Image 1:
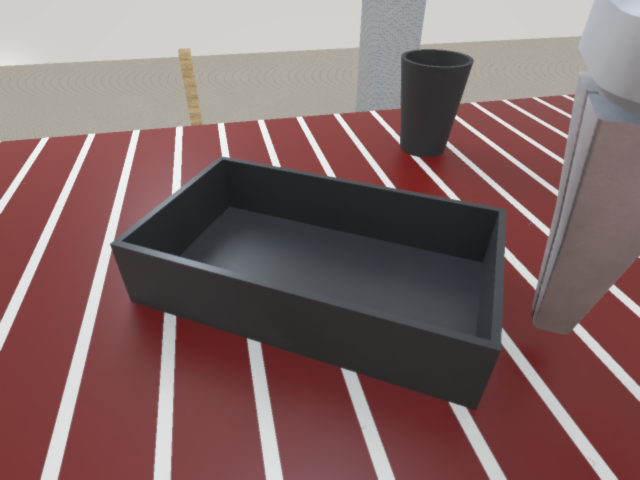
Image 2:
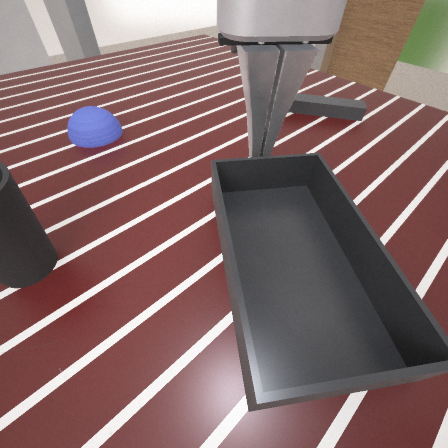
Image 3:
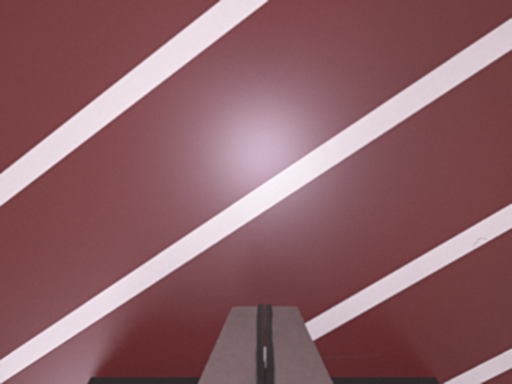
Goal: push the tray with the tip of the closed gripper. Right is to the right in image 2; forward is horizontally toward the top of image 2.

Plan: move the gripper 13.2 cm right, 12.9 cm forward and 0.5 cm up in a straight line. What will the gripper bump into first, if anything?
Nothing
